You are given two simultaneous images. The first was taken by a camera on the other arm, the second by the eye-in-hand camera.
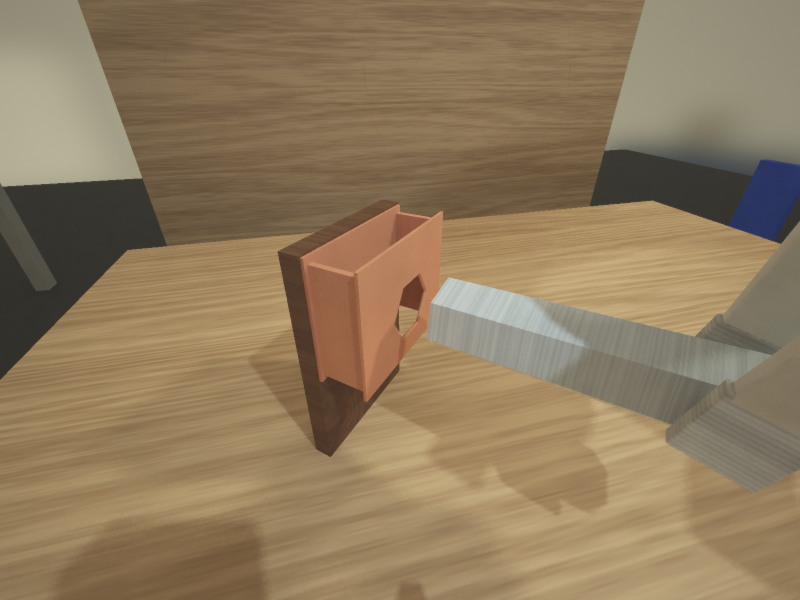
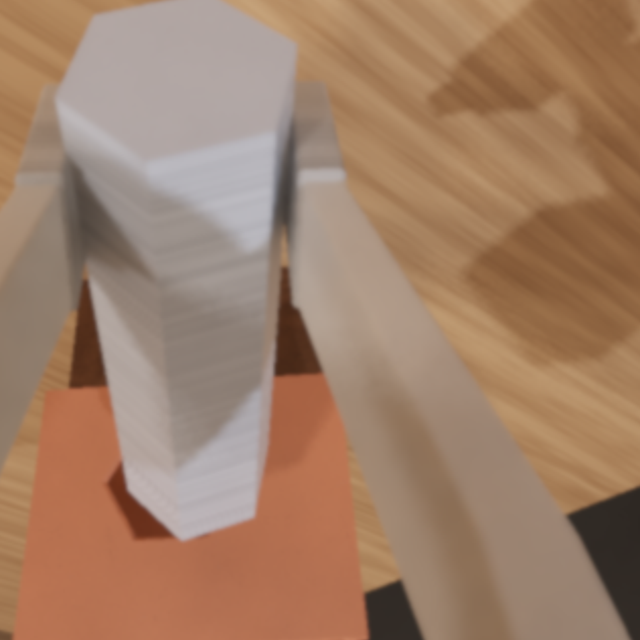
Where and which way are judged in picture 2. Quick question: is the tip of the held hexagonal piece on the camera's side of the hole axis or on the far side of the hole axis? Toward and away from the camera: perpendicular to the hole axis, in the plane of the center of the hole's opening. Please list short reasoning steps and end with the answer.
Picture 2: tip at x=199, y=468, hole at x=172, y=477
Picture 1: tip at x=444, y=312, hole at x=411, y=306
Let g be the gap along the axis, d the offset away from picture 2's camera, and s the offset to the right in picture 2
s ≈ 6.8 mm
In picture 2 it looks -0.1 mm out along the axis: 0.45 g + 0.89 d - 0.03 s = -0.1
In picture 1 it looks 15.1 mm out along the axis: 0.93 g + 0.29 d - 0.24 s = 15.1
Solving: g = 21.3 mm, d = -10.7 mm
Answer: camera's side
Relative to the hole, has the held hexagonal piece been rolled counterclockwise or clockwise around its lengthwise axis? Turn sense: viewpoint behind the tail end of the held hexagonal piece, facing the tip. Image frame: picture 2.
counterclockwise
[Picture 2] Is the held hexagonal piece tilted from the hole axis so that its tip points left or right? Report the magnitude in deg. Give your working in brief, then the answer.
Tip at x=199, y=468
50 mm back along its center line: x=193, y=359
If it were straight, that would be at x=172, y=350
The difference has a component of 17.9 px right
At about 5.15 px/mm, that's 17.9 / 5.15 = 3.5 mm
Its tail end leans asin(3.5 / 50) = 4° that way, so its tip points left
Answer: left, 4°
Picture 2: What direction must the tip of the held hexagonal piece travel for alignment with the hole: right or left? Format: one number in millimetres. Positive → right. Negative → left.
-6.8
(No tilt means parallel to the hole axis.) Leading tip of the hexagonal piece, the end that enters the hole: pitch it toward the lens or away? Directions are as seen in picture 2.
Toward the lens
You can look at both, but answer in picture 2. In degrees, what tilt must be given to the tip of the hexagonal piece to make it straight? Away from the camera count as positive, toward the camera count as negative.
-4°
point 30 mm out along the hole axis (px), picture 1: x=466, y=322
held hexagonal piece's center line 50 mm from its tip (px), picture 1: x=557, y=346
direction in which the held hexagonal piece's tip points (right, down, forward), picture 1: [-0.83, -0.24, 0.51]
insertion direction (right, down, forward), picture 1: [-0.87, -0.25, 0.43]
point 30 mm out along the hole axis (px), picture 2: x=156, y=418
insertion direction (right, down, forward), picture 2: [0.08, 0.70, 0.71]
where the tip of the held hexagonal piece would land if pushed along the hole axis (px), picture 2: x=208, y=508
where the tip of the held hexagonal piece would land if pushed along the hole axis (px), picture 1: x=403, y=300
